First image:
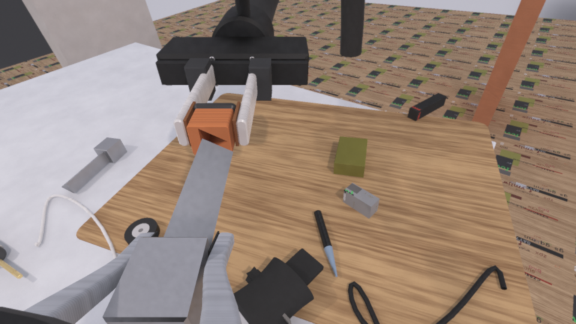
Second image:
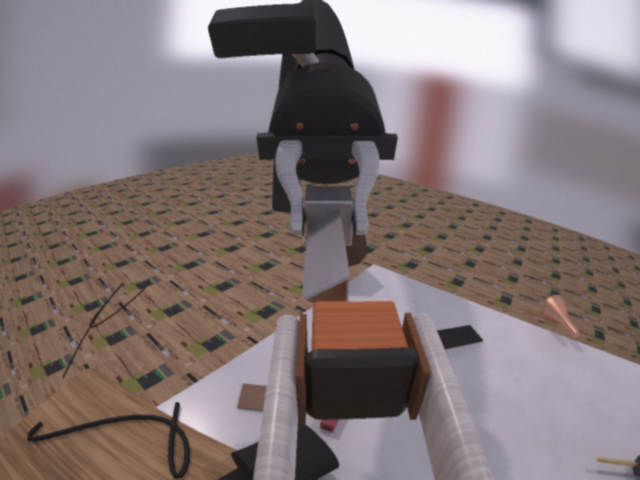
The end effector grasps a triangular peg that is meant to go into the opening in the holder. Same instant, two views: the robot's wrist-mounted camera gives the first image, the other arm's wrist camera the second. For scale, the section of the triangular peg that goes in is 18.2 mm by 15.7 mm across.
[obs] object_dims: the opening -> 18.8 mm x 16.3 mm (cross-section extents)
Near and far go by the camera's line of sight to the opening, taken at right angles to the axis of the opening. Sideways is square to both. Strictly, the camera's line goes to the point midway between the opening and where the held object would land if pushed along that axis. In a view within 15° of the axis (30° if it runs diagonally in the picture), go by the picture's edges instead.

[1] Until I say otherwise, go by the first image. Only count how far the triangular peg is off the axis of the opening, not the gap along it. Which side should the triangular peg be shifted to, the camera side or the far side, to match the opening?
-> The far side, 5 mm.

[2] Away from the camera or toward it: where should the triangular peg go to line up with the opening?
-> Away from it

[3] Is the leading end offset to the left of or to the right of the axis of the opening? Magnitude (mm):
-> 4 mm right

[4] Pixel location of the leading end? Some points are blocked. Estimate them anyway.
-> [214, 150]

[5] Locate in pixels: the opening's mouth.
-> [210, 141]

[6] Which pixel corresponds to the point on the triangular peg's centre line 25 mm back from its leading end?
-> [205, 181]

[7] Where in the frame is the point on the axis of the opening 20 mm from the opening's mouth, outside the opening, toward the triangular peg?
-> [202, 162]

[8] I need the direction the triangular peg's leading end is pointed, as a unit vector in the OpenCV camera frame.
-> [0.00, -0.64, 0.77]

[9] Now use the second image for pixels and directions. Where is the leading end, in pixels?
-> [333, 299]

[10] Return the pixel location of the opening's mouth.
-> [352, 328]

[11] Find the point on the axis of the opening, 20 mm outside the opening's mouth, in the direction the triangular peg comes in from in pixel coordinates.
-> [348, 292]

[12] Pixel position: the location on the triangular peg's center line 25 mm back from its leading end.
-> [331, 263]

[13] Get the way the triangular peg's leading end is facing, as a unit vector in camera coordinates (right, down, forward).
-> [0.00, 0.42, -0.91]

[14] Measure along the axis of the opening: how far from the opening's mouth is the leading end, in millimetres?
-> 12 mm

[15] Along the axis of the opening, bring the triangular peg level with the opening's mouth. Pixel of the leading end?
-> [334, 322]

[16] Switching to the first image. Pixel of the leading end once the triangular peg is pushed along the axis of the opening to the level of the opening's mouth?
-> [218, 138]
